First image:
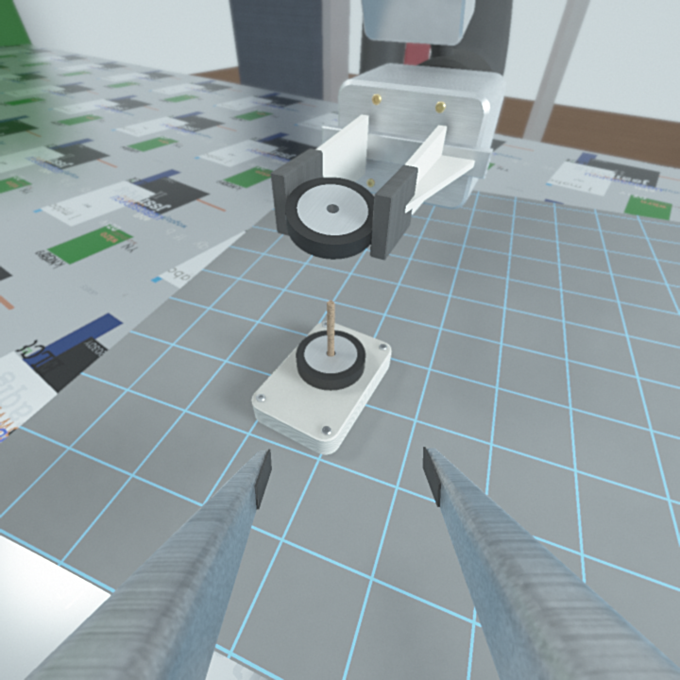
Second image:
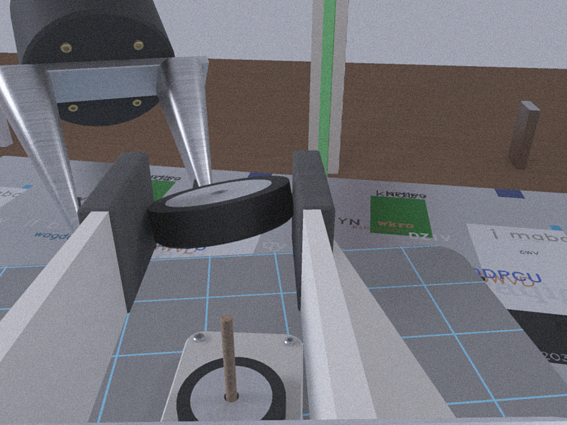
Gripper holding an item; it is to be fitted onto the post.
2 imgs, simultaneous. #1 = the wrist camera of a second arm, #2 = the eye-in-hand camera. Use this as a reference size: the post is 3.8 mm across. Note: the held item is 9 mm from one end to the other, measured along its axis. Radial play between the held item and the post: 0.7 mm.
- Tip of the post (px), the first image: [330, 302]
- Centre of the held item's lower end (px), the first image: [331, 225]
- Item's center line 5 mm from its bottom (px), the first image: [332, 216]
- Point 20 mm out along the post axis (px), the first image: [330, 265]
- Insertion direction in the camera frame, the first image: [-0.01, 0.72, 0.69]
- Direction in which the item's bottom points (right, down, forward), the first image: [-0.06, 0.48, 0.88]
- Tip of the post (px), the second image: [226, 317]
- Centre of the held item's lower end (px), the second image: [225, 225]
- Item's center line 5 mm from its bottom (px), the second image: [222, 207]
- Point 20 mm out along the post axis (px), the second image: [222, 262]
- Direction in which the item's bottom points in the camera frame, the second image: [0.18, 0.96, 0.22]
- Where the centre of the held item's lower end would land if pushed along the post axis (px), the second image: [232, 329]
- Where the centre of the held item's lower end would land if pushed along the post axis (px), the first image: [331, 294]
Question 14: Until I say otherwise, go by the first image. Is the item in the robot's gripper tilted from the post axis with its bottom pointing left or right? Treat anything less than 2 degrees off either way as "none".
Left
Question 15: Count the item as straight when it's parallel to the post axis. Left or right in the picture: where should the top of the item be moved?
Left
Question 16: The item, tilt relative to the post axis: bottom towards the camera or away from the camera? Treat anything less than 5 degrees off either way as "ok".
Away
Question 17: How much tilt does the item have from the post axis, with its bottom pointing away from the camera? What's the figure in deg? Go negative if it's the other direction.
17
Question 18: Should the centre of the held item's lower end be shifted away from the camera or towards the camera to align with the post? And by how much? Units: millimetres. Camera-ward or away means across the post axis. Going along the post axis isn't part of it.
Towards, 6 mm
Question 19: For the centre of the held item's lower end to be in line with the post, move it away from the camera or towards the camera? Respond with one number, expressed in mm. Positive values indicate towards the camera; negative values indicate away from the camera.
6
